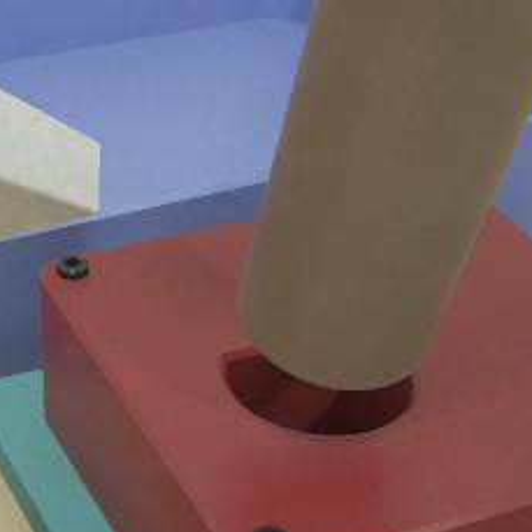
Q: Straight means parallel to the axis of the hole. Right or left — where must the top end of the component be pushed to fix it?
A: It must be pushed to the left.
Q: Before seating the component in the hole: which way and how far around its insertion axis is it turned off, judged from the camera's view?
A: counterclockwise 3°
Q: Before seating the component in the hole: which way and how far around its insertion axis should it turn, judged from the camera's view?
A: clockwise 3°
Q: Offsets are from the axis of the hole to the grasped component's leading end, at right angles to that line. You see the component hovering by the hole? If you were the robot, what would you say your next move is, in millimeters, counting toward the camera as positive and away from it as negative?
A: -7.7 mm
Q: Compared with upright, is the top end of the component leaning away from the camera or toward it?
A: toward
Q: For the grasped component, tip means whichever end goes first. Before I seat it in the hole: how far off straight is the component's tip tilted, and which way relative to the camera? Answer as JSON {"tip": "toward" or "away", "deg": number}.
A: {"tip": "away", "deg": 8}
